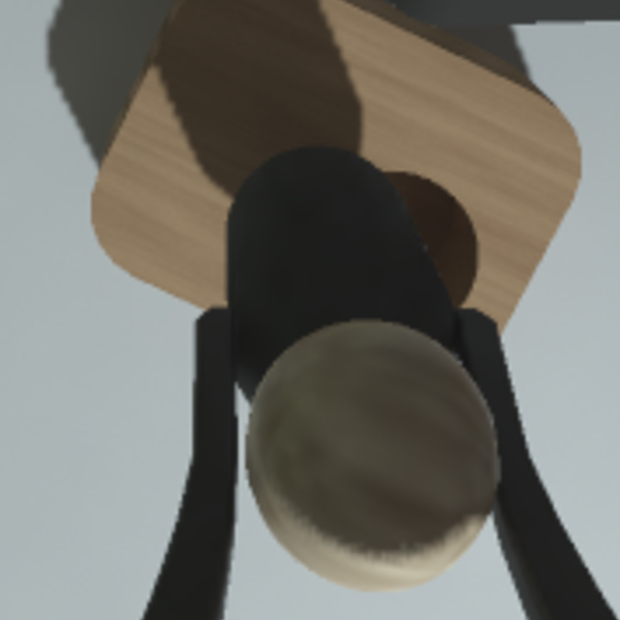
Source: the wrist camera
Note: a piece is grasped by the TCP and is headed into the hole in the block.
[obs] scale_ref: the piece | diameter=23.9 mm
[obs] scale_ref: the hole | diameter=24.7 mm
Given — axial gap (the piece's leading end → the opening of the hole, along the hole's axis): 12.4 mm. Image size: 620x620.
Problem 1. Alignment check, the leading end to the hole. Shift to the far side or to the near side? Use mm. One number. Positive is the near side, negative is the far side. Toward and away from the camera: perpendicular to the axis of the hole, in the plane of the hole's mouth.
-10.3
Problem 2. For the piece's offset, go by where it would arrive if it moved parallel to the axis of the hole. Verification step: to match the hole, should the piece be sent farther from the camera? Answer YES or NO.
YES
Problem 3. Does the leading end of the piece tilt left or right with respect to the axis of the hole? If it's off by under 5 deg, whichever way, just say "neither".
neither
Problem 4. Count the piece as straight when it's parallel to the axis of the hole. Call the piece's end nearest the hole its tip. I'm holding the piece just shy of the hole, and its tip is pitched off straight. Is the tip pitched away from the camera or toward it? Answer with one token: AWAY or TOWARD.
AWAY
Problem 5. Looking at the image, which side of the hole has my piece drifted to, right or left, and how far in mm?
Left, 8.5 mm
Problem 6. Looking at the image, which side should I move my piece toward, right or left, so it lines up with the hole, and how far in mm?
Right, 8.5 mm
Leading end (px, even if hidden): (317, 235)
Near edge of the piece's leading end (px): (293, 151)
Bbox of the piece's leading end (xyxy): [229, 148, 405, 321]
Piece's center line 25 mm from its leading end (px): (334, 307)
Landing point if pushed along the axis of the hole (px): (310, 203)
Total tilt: 2.1 deg
